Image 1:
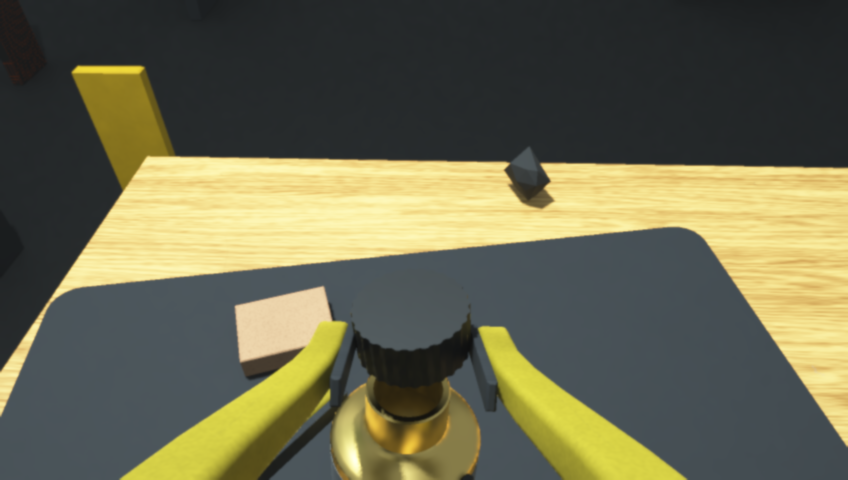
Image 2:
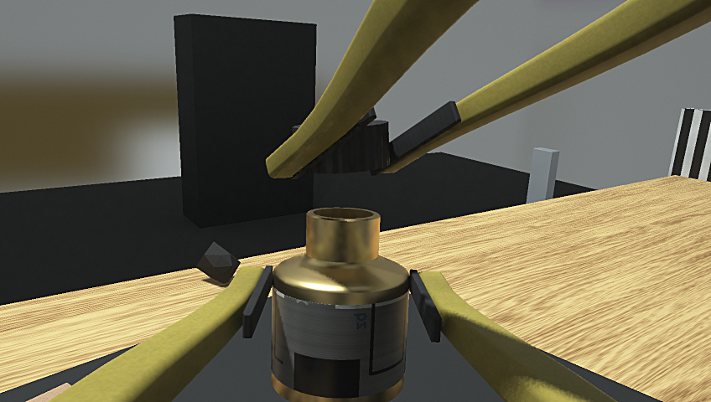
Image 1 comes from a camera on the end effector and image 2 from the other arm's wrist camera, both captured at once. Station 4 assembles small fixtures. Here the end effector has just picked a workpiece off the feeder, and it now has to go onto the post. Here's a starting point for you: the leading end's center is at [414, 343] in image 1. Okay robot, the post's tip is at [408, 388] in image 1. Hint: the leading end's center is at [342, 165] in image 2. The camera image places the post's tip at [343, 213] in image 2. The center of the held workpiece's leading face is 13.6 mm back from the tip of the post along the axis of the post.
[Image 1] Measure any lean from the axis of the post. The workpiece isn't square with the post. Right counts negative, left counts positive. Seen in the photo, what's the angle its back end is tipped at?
6.8°

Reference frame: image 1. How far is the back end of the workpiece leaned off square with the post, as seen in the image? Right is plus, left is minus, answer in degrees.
-6.8°

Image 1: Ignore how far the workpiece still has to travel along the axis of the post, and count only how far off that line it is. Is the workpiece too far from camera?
Yes

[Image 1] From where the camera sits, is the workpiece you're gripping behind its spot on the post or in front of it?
Behind

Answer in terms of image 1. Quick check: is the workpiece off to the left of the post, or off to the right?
It's off to the right.

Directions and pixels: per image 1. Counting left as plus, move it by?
1 mm

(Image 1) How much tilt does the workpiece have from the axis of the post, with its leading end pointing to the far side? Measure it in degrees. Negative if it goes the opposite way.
0.3
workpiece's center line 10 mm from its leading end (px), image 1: [410, 312]
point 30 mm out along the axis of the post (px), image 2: [347, 108]
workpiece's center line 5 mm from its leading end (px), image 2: [341, 148]
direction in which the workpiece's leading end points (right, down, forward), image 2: [0.05, 0.97, 0.22]
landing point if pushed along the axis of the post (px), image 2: [341, 211]
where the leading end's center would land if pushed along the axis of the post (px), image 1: [411, 381]
